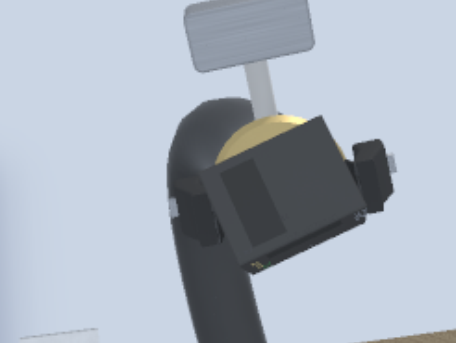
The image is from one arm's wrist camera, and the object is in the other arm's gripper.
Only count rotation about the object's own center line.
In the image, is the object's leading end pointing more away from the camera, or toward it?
toward
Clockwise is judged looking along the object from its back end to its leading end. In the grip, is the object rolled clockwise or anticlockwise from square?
clockwise
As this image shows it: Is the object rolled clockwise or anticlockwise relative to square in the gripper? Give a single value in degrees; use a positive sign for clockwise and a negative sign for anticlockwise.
-13
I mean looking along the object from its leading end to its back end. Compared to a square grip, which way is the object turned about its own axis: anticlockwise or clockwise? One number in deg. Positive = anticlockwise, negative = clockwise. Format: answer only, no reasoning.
13
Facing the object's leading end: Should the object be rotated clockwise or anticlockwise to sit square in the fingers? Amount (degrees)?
clockwise, 13°
